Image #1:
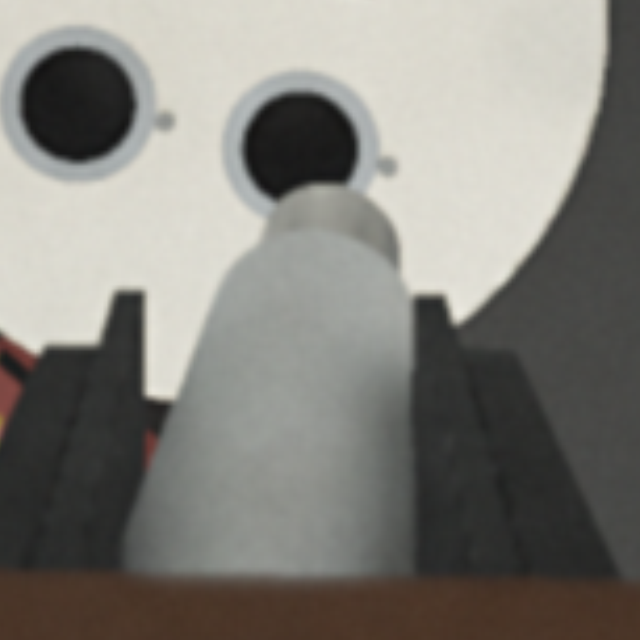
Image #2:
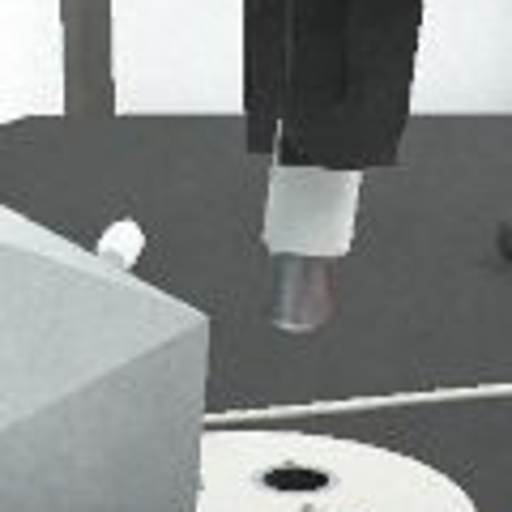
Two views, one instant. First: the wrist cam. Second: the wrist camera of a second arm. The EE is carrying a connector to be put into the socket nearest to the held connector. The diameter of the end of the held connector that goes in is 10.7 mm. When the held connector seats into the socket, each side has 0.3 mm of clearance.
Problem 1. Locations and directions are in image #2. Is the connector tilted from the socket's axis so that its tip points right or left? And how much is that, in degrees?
7.7° left
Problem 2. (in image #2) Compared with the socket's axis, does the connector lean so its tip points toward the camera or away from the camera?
away
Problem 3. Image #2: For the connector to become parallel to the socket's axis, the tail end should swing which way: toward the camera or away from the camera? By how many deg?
4.2° away
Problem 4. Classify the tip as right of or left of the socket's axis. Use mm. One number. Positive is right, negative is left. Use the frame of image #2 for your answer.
-0.2
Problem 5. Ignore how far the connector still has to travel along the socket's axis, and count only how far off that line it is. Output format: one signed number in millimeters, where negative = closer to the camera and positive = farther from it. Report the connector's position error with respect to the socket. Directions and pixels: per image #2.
2.1
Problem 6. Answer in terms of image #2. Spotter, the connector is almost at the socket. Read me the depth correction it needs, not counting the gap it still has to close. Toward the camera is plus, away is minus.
+2.1 mm
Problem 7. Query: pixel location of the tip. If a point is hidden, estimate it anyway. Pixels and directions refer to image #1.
(331, 244)
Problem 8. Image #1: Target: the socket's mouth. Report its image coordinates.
(300, 149)
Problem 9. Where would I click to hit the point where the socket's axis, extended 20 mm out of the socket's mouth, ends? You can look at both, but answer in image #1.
(303, 209)
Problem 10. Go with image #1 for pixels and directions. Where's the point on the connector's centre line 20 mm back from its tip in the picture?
(304, 378)
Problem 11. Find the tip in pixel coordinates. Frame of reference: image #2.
(294, 323)
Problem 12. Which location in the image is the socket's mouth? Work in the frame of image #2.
(295, 479)
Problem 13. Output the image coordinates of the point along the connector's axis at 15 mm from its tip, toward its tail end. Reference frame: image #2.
(306, 236)
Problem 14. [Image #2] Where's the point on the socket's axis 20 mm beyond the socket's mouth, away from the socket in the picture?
(295, 367)
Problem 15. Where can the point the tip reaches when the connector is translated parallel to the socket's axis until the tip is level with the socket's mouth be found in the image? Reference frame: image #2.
(294, 475)
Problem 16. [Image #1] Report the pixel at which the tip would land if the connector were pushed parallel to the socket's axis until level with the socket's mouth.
(321, 154)
